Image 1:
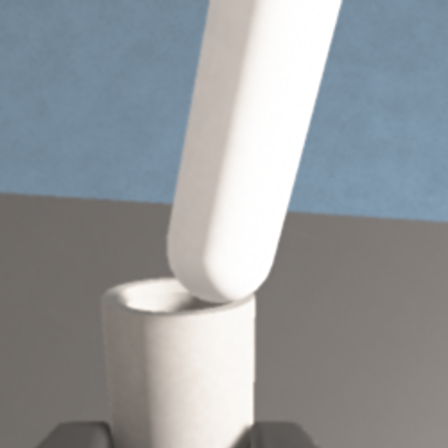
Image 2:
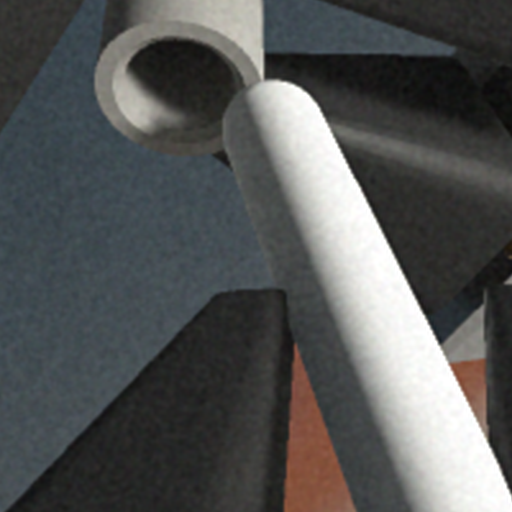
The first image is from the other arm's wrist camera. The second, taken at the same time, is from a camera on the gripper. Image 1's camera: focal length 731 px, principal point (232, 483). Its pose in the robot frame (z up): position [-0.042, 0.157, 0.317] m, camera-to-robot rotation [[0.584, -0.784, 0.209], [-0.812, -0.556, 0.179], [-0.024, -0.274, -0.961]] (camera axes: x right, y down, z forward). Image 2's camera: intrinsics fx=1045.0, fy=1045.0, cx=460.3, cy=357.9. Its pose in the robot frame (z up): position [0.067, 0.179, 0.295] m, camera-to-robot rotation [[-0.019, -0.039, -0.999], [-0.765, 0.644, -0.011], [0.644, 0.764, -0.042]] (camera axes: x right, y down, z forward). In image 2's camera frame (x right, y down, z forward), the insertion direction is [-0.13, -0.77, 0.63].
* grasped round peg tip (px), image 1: (209, 297)
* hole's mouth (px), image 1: (177, 295)
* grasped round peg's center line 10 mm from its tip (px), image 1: (237, 167)
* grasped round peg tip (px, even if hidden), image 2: (263, 108)
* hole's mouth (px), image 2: (180, 92)
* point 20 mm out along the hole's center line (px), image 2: (169, 265)
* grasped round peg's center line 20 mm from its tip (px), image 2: (322, 246)
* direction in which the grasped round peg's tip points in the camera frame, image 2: [-0.34, -0.65, 0.68]
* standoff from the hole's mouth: 1.3 mm
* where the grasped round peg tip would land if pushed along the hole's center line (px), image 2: (263, 98)
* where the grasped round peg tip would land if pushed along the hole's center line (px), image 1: (209, 313)

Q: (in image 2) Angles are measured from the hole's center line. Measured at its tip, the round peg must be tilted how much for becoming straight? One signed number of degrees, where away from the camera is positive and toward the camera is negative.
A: -9°

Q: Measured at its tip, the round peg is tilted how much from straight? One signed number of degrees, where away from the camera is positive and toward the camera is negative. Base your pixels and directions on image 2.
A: +9°

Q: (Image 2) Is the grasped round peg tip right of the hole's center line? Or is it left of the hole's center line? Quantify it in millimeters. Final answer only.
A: 6.7 mm right

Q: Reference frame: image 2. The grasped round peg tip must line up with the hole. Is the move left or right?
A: left

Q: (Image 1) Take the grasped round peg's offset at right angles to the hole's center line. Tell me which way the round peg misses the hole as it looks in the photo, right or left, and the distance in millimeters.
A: Right, 2.6 millimeters
